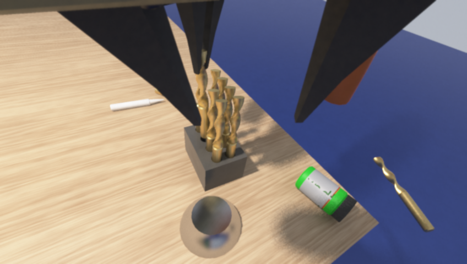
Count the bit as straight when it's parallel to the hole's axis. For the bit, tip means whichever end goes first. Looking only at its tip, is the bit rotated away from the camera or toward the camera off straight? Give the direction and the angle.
Away from the camera, 5°
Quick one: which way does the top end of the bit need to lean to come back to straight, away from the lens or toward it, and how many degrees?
Away from the lens, 5°
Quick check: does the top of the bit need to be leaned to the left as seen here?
No.
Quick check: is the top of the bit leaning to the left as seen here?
Yes.
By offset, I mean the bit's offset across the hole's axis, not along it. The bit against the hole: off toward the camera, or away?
toward the camera
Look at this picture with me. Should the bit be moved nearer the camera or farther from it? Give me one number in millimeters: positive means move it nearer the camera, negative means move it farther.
-4.2 mm
